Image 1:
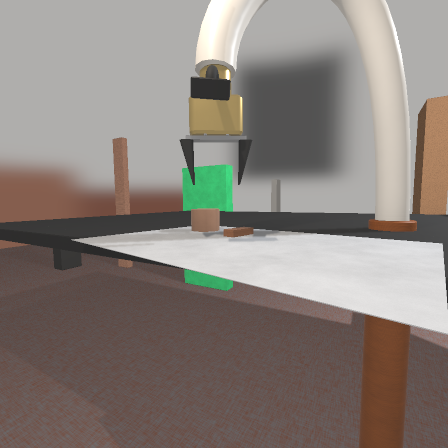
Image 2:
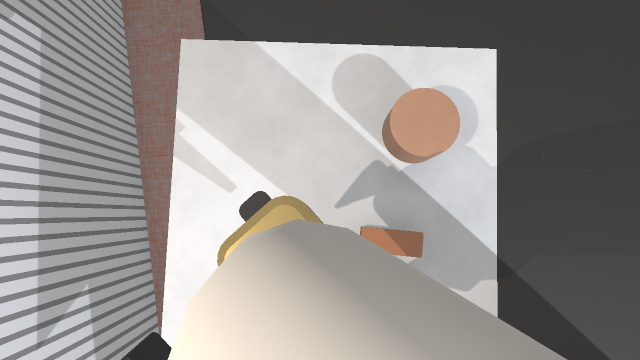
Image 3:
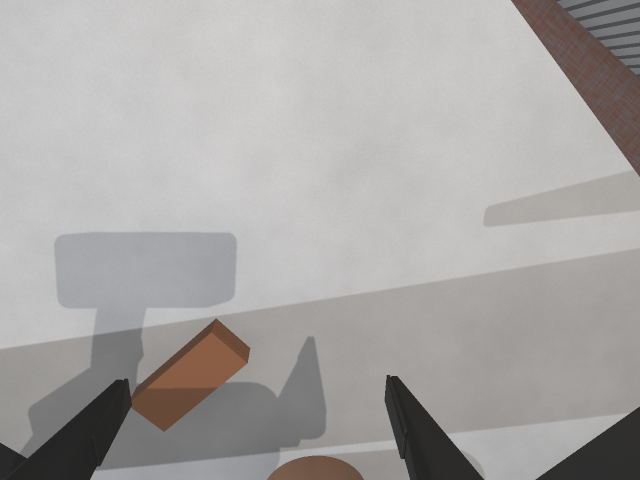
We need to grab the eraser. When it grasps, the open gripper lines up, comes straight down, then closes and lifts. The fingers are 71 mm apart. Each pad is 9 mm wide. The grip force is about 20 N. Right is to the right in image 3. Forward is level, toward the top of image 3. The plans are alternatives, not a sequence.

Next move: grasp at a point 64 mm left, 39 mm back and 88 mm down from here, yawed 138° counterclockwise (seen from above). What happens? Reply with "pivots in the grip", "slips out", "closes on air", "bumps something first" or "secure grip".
bumps something first

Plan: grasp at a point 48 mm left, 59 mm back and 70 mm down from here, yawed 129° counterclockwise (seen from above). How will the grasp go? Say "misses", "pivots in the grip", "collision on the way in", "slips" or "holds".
misses

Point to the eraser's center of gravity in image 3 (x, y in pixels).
(189, 375)

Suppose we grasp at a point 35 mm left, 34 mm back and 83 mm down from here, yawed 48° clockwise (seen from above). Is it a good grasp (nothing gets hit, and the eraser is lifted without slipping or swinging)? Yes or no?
Yes

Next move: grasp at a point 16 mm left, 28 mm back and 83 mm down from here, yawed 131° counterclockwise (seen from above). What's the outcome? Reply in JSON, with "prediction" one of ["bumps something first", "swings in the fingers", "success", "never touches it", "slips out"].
{"prediction": "never touches it"}

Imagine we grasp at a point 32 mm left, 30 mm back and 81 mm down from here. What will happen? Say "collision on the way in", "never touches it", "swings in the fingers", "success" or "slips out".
slips out

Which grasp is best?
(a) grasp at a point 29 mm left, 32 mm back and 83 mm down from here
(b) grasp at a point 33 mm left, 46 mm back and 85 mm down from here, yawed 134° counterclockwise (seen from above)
(b)

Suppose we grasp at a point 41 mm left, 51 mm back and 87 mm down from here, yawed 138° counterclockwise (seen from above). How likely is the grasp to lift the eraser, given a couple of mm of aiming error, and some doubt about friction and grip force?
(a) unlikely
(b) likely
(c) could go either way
b

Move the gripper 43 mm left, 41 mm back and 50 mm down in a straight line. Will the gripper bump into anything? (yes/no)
no

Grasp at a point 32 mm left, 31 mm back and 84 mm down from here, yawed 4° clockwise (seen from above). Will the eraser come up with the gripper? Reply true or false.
false
